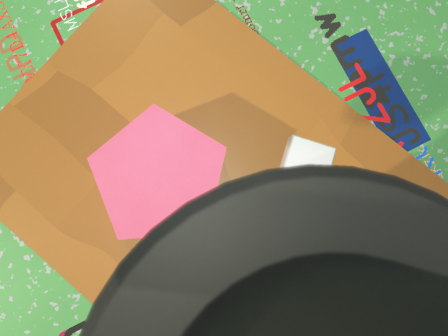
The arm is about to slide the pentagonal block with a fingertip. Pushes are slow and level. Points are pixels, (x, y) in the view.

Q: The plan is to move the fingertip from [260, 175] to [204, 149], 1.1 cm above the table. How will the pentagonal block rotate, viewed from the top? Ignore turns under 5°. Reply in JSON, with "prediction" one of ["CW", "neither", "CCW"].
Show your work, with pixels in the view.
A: In the view, it goes mostly left.
The center of mass is at [162, 177].
The push's line passes above the center of mass.
Pushing left, above the center of mass, turns it counterclockwise.
Answer: {"prediction": "CCW"}
